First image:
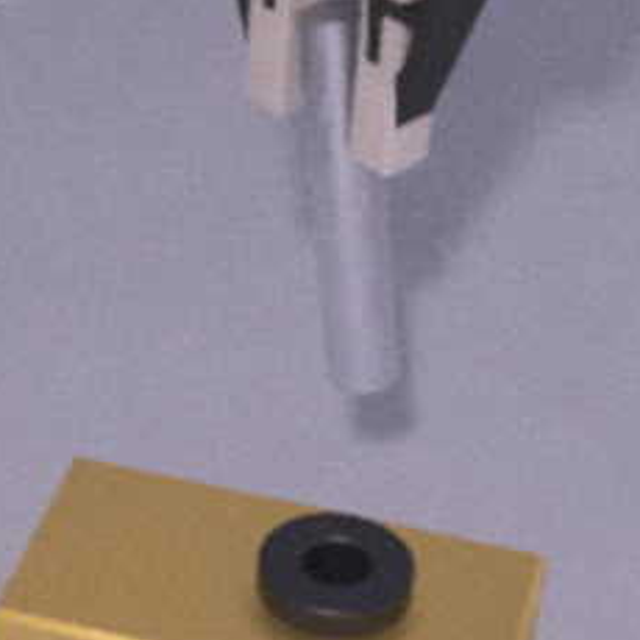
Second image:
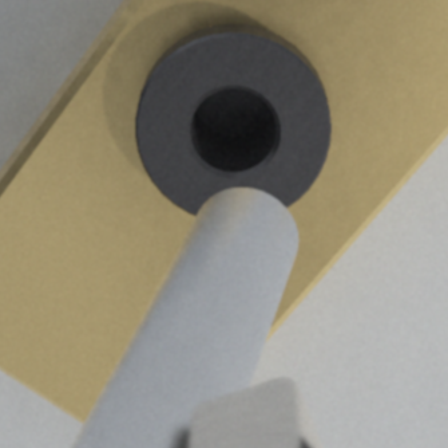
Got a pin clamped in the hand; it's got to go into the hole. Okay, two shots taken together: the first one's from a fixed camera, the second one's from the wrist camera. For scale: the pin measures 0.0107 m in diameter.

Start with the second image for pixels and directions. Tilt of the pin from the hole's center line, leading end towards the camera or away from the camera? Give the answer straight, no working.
Towards
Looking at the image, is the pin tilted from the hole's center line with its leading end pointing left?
No
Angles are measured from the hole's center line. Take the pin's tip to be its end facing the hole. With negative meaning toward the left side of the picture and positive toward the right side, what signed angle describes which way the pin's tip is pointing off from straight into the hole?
+11°
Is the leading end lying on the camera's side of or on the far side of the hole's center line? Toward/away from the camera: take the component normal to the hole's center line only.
Camera's side
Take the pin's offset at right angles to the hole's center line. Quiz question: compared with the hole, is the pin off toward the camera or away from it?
Toward it
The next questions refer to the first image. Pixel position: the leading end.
[363, 376]
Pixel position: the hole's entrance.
[336, 560]
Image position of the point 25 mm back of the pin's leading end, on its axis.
[351, 225]
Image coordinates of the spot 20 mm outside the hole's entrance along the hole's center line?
[346, 463]
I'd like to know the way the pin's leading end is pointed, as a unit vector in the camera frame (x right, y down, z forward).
[0.14, 0.87, 0.47]
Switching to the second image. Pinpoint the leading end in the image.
[245, 237]
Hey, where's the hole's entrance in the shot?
[233, 132]
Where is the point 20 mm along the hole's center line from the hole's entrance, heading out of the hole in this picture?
[231, 184]
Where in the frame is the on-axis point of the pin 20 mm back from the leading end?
[201, 336]
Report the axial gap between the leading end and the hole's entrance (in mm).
37.7
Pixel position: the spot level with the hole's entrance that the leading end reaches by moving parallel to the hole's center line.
[245, 128]
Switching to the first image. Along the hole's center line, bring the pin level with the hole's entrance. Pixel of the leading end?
[344, 566]
